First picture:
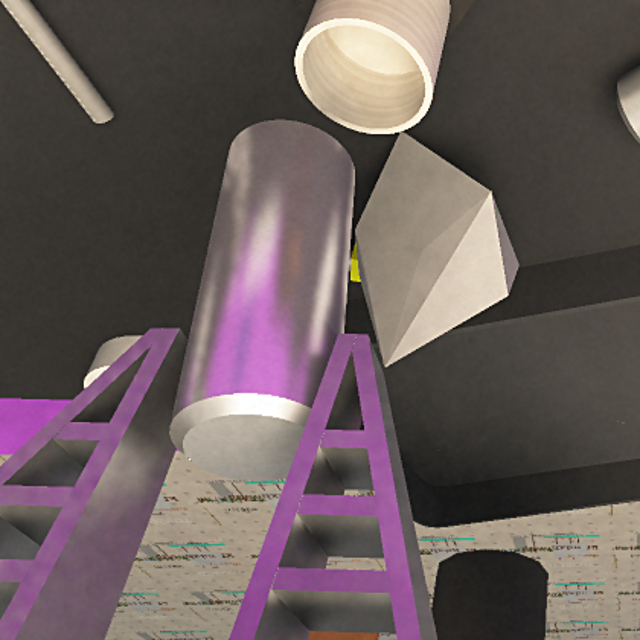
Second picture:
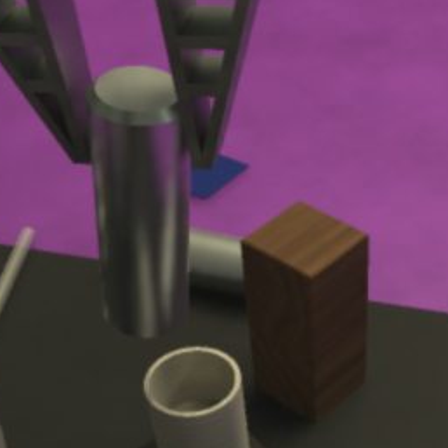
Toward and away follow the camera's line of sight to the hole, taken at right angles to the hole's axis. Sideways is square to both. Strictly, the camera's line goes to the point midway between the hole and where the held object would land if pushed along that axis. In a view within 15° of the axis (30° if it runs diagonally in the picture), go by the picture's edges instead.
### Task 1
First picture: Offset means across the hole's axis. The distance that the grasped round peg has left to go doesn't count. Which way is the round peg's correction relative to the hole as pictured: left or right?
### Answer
Right
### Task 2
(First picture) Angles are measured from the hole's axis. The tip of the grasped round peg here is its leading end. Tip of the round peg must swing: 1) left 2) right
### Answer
2
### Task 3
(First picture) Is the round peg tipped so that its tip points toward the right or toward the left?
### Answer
Its tip points toward the left.
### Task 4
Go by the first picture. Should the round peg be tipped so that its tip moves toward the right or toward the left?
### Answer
Its tip should move toward the right.
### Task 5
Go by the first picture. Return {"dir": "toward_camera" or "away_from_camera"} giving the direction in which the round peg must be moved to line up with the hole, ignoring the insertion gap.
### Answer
{"dir": "toward_camera"}
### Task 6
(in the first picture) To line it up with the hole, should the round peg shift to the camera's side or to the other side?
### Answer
the camera's side
